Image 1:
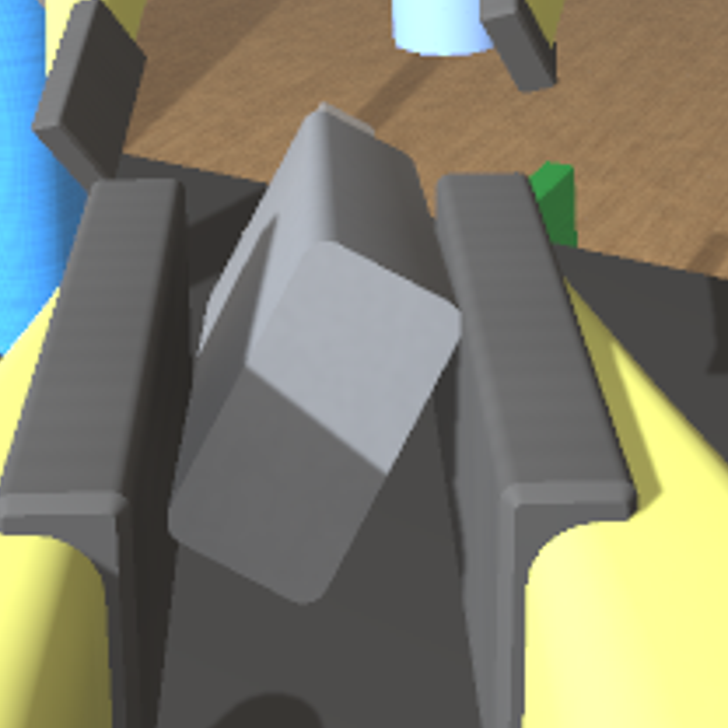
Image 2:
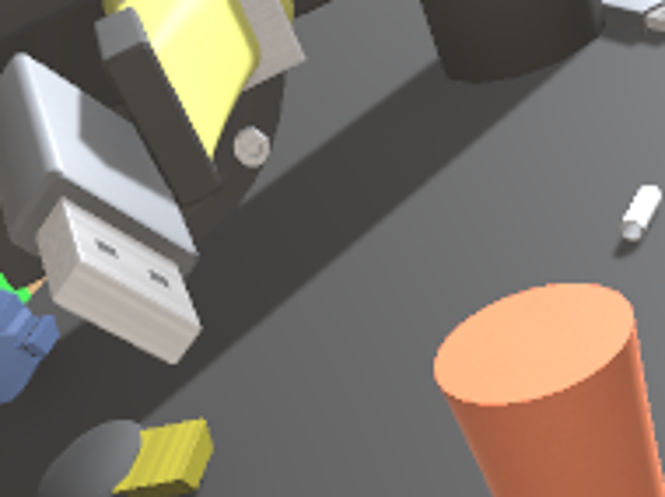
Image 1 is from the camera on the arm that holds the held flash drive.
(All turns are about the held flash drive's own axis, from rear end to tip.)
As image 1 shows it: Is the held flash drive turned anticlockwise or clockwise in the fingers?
Clockwise

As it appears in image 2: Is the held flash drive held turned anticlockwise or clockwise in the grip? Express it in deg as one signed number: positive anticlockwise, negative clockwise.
29

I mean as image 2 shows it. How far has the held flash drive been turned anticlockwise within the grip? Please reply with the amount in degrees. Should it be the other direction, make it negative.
29
